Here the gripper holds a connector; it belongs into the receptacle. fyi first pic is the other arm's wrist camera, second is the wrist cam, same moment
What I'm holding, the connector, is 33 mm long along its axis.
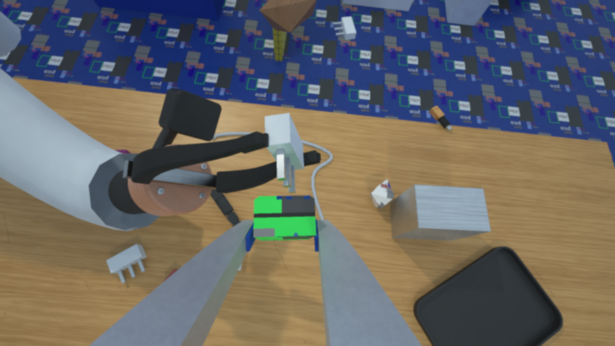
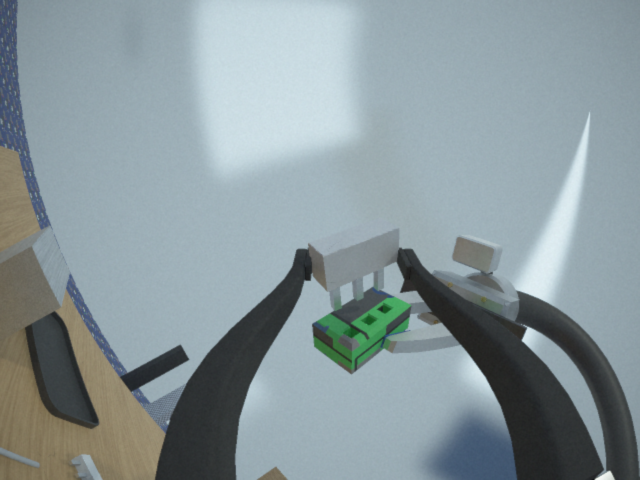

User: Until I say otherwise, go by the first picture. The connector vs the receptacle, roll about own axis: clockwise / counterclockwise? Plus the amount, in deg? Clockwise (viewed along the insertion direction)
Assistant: Clockwise, 14 deg
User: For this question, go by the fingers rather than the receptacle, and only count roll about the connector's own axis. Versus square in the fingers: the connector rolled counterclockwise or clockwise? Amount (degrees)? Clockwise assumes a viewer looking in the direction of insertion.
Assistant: Counterclockwise, 30 deg
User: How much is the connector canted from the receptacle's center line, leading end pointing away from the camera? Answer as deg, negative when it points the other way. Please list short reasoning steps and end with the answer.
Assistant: Leading end at (287, 186)
30 mm back along its center line: (285, 136)
If it were straight, that would be at (286, 134)
The difference has a component of 1.9 px away from the camera
At about 0.69 px/mm, that's 1.9 / 0.69 = 2.8 mm
Its rear end leans asin(2.8 / 30) = 5° that way, so its leading end points towards the camera
Answer: -5
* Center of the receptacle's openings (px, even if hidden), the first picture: (274, 204)
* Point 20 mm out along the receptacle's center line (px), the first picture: (274, 167)
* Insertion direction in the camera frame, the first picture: [0.03, 0.96, -0.26]
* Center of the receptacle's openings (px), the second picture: (368, 319)
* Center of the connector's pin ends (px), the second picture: (358, 297)
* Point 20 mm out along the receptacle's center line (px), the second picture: (370, 284)
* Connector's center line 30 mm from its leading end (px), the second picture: (355, 241)
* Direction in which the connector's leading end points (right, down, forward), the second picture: [0.09, 0.86, 0.51]
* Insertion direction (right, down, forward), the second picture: [0.03, 0.90, 0.44]
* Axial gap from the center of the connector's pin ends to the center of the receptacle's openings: 9.5 mm
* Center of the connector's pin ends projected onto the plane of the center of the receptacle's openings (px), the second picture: (357, 313)
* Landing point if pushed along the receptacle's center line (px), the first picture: (287, 204)
